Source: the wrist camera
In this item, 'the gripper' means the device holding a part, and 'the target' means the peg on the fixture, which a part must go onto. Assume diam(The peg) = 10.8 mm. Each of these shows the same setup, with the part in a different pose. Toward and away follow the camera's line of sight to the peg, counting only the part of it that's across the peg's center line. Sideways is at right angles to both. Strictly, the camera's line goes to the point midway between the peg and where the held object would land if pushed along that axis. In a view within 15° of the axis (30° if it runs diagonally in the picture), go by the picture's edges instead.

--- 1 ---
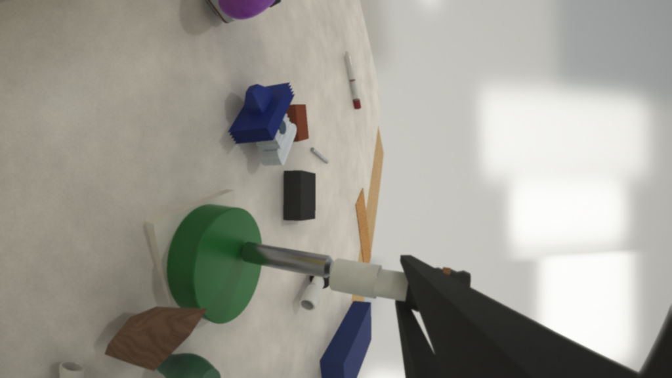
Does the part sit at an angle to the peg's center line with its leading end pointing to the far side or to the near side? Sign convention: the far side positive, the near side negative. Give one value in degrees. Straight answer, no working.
3

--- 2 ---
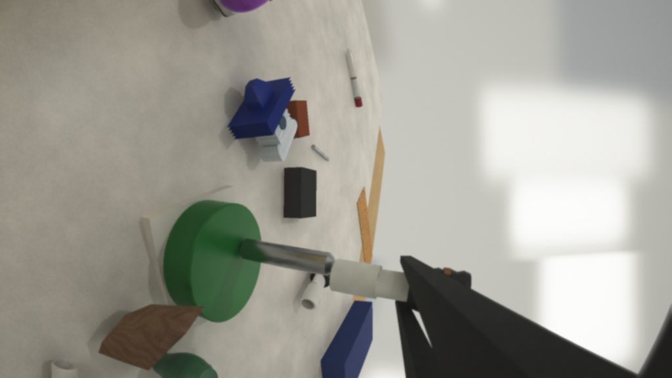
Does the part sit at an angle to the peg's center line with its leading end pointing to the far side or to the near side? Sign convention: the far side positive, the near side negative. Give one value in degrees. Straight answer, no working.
0

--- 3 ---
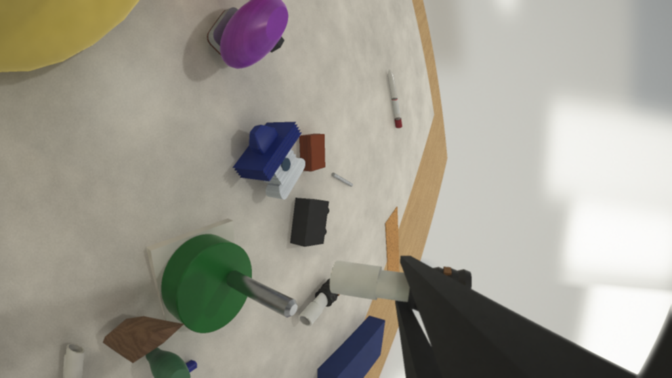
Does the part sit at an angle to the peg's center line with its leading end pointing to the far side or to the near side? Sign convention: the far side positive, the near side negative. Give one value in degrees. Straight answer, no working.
-7

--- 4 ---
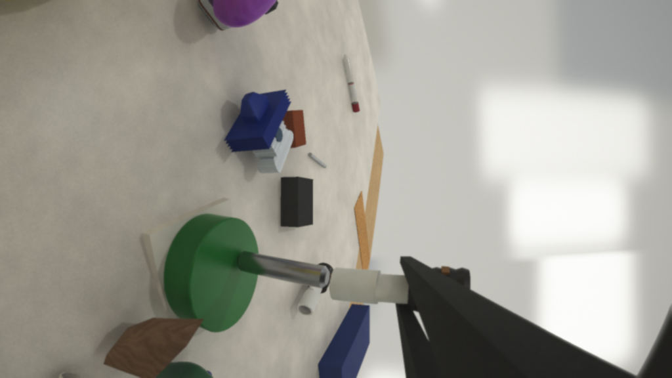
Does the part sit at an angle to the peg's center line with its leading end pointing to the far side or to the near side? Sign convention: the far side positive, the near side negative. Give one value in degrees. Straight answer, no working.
2

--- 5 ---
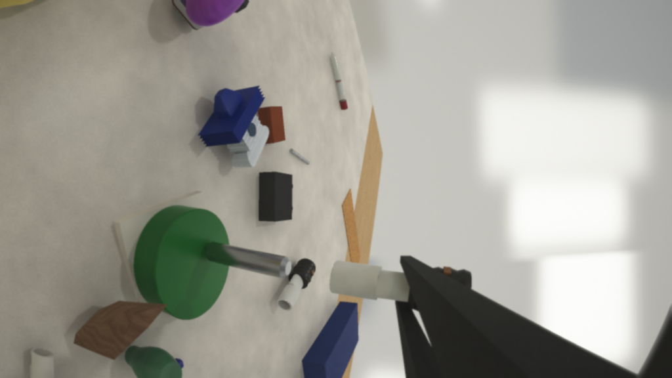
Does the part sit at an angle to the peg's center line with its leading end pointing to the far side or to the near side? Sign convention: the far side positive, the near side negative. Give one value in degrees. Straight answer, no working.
0

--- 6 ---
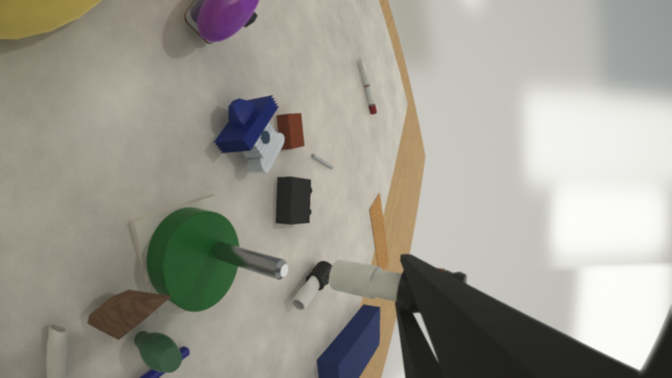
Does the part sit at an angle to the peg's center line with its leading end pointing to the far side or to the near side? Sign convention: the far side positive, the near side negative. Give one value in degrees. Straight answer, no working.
7

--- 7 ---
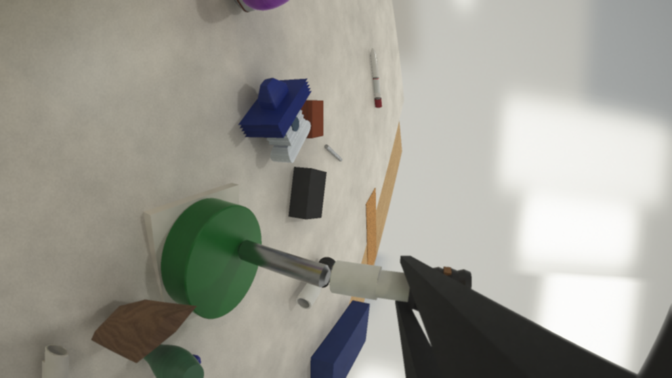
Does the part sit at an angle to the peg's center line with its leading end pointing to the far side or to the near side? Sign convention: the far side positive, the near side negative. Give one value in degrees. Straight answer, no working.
0

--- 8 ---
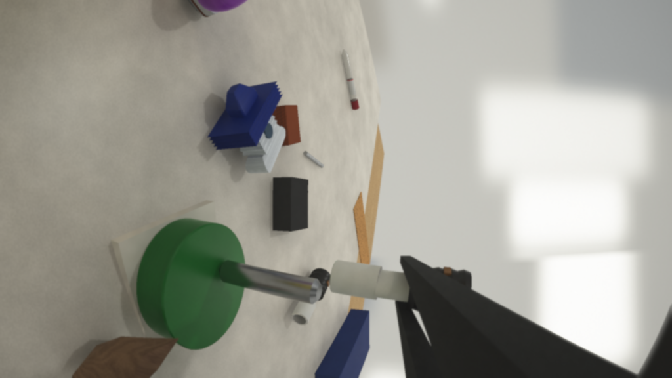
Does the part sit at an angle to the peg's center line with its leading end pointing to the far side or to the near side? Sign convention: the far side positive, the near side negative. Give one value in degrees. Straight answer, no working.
0
